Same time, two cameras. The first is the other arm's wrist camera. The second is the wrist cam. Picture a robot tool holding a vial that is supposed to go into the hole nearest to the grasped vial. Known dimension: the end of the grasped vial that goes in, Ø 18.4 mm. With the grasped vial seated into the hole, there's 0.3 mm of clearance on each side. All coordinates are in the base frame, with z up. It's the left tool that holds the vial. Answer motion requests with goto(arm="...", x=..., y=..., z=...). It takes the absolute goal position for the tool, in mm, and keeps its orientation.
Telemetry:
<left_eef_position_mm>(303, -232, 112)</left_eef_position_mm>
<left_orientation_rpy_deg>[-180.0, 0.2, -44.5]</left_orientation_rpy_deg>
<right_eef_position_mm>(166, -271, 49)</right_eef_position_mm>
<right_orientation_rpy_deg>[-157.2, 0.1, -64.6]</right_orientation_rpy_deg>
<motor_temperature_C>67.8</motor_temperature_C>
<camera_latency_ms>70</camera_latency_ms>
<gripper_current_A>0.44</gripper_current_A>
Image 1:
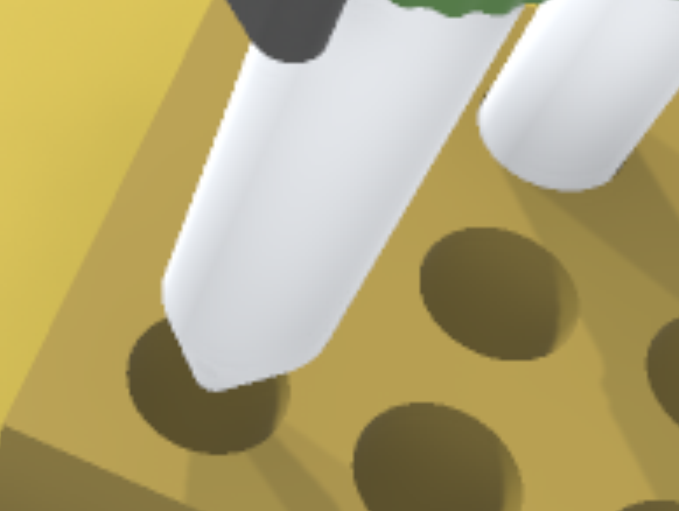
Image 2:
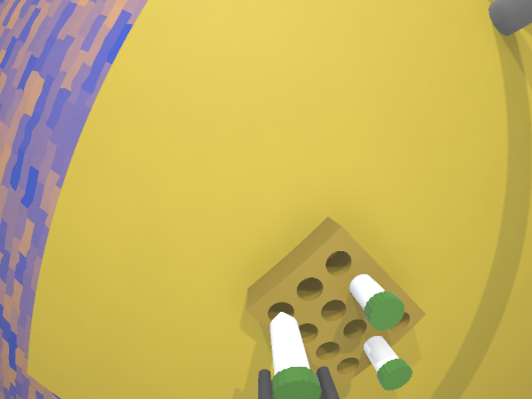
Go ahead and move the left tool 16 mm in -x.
goto(arm="left", x=287, y=-232, z=112)
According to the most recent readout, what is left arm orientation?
[-180.0, 0.2, -44.5]
